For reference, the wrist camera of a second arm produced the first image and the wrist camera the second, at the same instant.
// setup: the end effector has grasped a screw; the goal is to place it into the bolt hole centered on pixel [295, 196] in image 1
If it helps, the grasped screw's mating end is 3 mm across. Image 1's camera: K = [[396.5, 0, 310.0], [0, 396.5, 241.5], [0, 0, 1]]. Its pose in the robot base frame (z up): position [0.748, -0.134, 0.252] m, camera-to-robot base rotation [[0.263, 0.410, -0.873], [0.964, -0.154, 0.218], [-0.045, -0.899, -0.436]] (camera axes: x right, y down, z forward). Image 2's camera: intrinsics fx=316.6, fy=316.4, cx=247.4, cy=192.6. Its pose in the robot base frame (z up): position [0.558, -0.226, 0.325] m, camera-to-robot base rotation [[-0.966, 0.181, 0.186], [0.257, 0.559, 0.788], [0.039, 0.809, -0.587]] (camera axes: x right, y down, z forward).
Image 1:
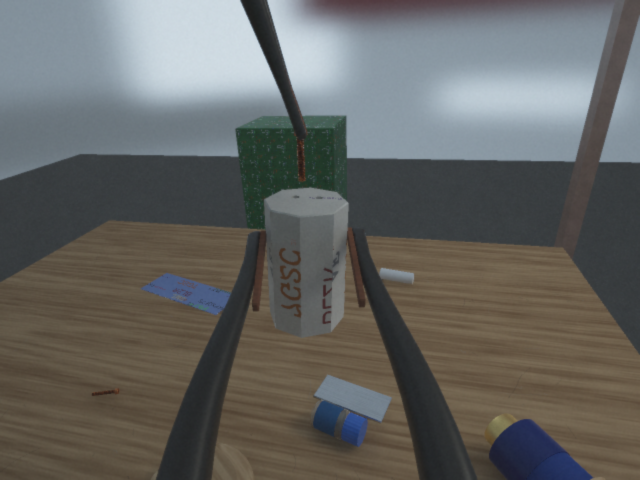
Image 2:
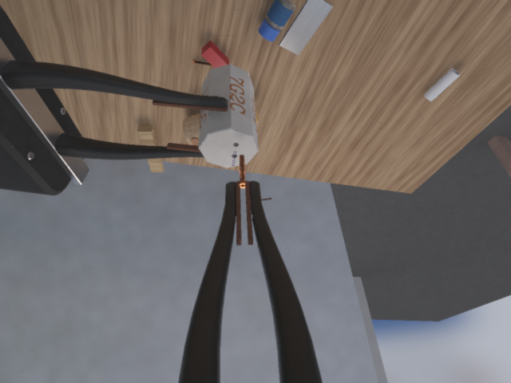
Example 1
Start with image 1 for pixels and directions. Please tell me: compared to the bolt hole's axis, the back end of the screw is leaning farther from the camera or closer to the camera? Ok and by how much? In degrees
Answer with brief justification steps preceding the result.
If it were straight, the screw would be seen about 73° from end-on
It's seen about 73° from end-on
Its back end leans 73 - 73 = 0°
Final answer: 0°
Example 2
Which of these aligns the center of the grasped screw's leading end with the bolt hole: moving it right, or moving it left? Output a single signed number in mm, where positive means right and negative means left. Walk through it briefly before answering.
Tip at (301, 180), bolt hole at (295, 196)
Gap along the axis ≈ 6.2 mm
Pushed straight in, it lands at (302, 194)
Its miss has a component of 6.5 px right
Scale that way ≈ 2.36 px/mm
Offset = 6.5 / 2.36 = 2.8 mm
Final answer: -2.8
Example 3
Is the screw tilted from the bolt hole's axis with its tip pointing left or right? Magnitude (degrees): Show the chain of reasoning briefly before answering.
Tip at (301, 180)
10 mm back along its center line: (300, 156)
If it were straight, that would be at (301, 156)
The difference has a component of 0.8 px left
At about 2.44 px/mm, that's 0.8 / 2.44 = 0.3 mm
Its back end leans asin(0.3 / 10) = 2° that way, so its tip points right
Final answer: right, 2°
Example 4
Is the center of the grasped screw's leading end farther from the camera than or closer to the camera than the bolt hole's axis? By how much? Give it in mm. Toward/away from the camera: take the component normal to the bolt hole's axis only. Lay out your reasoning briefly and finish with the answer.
Image 1: tip at (301, 180), bolt hole at (295, 196)
Image 2: tip at (241, 156), bolt hole at (236, 144)
Let g be the gap along the axis, d the offset away from image 1's camera, and s the offset to the right in image 1
s ≈ 2.8 mm
In image 1 it looks 6.8 mm out along the axis: 0.94 g + 0.33 d = 6.8
In image 2 it looks 3.1 mm across the axis (right is positive): 1.0 d + 0.04 s = 3.1
Solving: g = 6.2 mm, d = 3.0 mm
Final answer: farther, 3.0 mm
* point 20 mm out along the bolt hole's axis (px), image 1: (294, 149)
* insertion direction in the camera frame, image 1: [0.00, 0.90, 0.44]
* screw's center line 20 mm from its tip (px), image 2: (242, 184)
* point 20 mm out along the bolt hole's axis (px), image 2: (236, 172)
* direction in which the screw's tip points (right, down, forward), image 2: [-0.03, -0.82, 0.58]
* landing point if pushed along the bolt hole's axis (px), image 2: (241, 147)
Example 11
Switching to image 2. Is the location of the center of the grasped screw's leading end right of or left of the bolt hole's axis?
right
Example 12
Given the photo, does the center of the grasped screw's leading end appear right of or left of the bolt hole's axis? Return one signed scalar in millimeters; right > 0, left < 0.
3.1
